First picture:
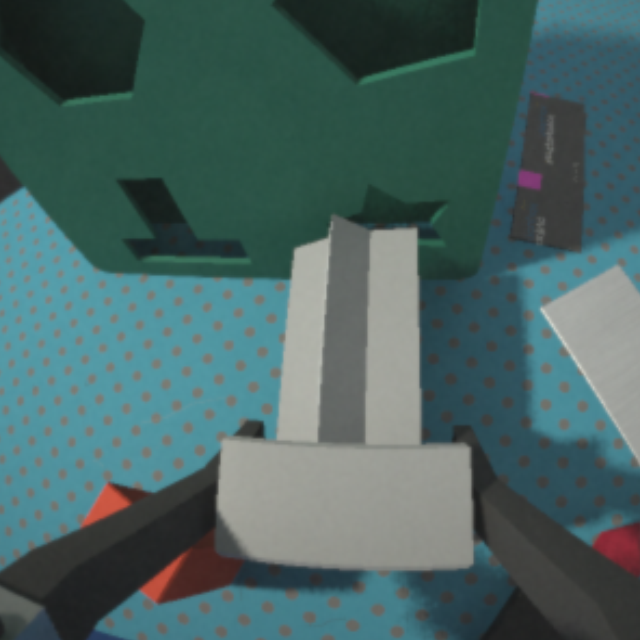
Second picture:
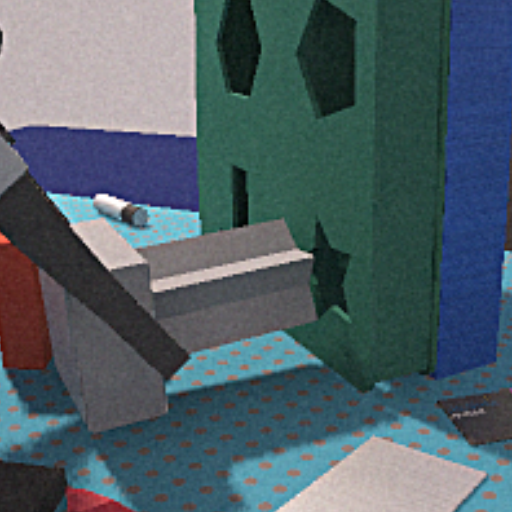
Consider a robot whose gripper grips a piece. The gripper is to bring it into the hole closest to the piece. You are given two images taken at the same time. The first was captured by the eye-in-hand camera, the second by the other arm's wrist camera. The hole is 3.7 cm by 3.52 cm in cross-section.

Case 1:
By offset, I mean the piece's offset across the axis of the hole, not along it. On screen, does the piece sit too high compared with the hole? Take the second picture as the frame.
Yes
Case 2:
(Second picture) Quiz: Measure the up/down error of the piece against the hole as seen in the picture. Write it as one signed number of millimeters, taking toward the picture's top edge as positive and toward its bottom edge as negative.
+2.1 mm
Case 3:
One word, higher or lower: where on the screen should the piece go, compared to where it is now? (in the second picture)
lower
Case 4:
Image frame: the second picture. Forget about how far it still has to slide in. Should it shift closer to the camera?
Yes
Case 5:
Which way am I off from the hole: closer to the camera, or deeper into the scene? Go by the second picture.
Deeper into the scene.
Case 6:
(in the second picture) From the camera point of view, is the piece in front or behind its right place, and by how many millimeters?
Behind, 8.9 mm
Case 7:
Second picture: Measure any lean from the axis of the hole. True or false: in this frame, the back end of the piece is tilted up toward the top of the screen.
False
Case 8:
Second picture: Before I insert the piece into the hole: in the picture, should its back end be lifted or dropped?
Lifted
